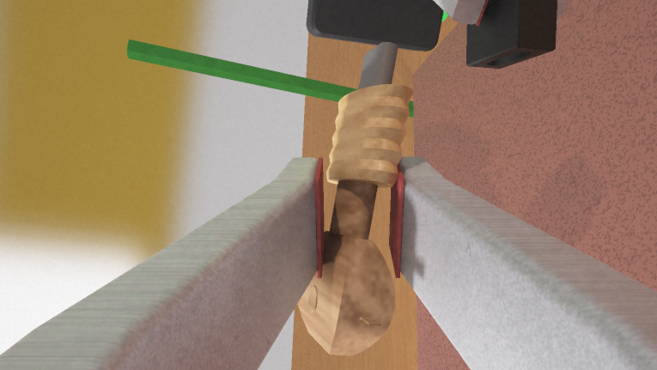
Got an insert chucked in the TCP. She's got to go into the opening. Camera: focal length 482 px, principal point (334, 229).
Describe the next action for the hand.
Swing the insert's back end 9 degrees to the right and 7 degrees away from the viewer, pivoting on its leading end. Move the insert 28.2 mm to the right and 17.0 mm away from the viewer. Then push it straight in.

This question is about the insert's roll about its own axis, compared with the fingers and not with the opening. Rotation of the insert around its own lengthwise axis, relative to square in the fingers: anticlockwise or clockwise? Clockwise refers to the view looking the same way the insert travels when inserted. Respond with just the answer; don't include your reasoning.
Clockwise
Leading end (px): (380, 50)
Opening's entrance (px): (507, 59)
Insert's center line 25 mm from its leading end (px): (360, 164)
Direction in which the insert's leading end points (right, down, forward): [0.17, -0.98, -0.03]
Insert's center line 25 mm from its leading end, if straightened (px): (380, 166)
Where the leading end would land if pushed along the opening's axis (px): (380, 48)
